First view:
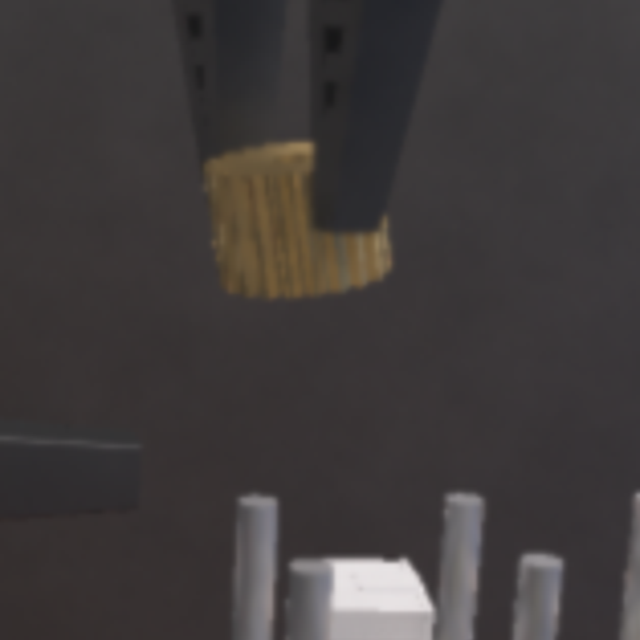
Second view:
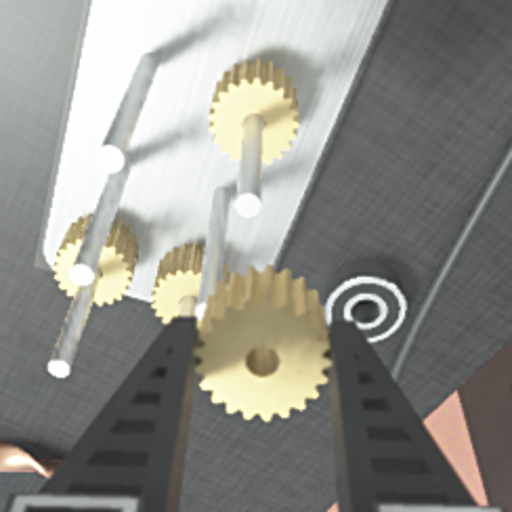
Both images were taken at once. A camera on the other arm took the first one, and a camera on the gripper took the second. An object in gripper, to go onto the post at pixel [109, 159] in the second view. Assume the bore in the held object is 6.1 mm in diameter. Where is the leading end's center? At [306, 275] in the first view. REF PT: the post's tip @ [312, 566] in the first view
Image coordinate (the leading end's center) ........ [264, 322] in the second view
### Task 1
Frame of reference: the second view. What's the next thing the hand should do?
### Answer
Swing the object's tail end 3° to the right and 12° further from the camera, pivoting on its leading end. Shift the object 36.3 mm to the left and 10.8 mm nearer to the camera. Then push it straight on.
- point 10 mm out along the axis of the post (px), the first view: [317, 488]
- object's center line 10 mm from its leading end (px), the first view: [297, 204]
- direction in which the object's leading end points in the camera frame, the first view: [0.07, 0.92, 0.39]
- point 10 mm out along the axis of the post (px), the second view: [100, 181]
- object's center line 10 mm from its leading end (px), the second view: [263, 345]
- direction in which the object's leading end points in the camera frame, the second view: [0.01, -0.46, 0.89]
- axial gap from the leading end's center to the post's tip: 30.8 mm
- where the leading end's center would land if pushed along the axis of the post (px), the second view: [266, 240]
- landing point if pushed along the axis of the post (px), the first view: [294, 488]
